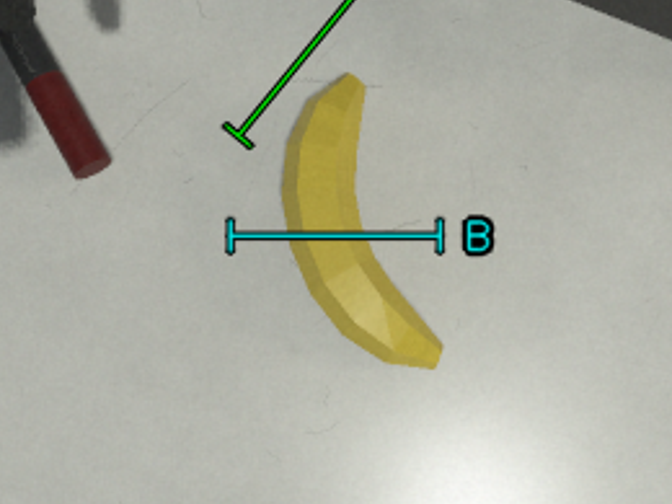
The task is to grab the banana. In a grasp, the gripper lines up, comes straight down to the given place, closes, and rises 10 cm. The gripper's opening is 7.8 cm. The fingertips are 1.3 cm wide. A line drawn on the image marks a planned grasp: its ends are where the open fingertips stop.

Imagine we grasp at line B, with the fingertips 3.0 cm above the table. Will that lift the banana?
No
